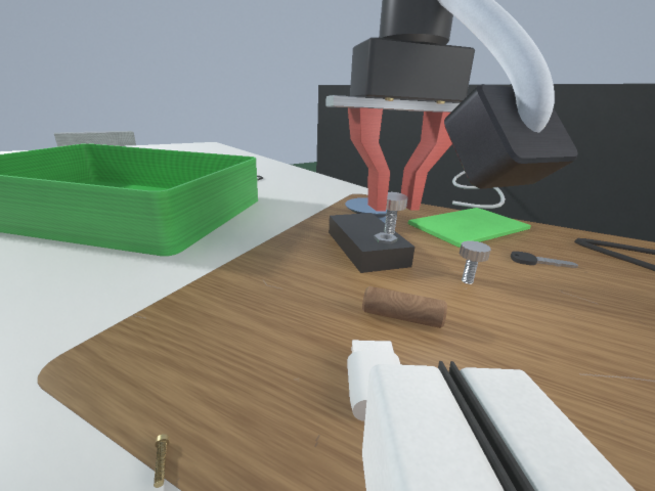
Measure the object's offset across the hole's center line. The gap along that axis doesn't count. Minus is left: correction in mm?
-2 mm

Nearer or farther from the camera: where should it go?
farther
